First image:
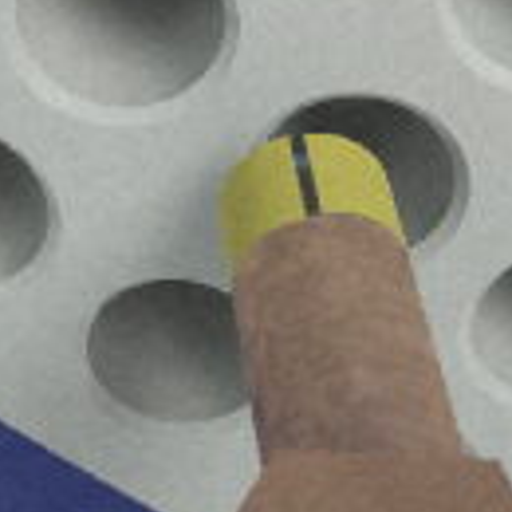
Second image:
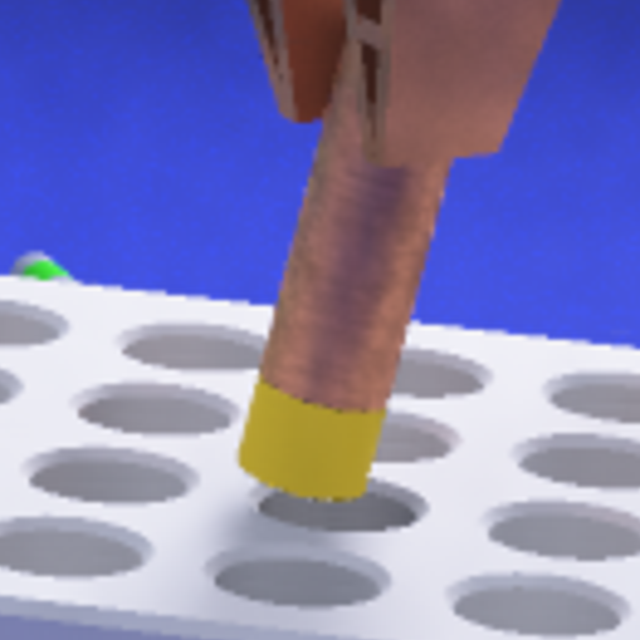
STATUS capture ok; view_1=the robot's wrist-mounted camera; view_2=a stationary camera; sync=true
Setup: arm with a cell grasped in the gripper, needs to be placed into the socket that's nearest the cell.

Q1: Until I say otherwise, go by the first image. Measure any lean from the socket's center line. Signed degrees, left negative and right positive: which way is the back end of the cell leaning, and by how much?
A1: +9°
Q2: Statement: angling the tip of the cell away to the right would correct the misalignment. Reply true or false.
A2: true
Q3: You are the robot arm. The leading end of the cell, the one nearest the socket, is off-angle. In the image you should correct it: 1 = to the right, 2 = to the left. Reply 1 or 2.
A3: 1
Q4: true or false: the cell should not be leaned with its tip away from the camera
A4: false
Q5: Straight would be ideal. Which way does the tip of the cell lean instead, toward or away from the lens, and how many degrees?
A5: Toward the lens, 5°
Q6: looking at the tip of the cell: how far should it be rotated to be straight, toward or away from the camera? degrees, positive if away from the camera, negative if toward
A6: +5°
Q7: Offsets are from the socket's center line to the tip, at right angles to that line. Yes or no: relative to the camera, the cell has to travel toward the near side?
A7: No
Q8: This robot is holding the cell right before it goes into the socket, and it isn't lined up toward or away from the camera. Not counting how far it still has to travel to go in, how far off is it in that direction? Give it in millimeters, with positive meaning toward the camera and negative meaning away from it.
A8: +1.2 mm
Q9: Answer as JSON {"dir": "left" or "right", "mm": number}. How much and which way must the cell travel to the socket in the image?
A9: {"dir": "right", "mm": 4.3}
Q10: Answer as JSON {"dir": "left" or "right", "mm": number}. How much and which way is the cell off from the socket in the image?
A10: {"dir": "left", "mm": 4.3}
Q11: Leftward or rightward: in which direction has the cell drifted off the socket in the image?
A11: Leftward
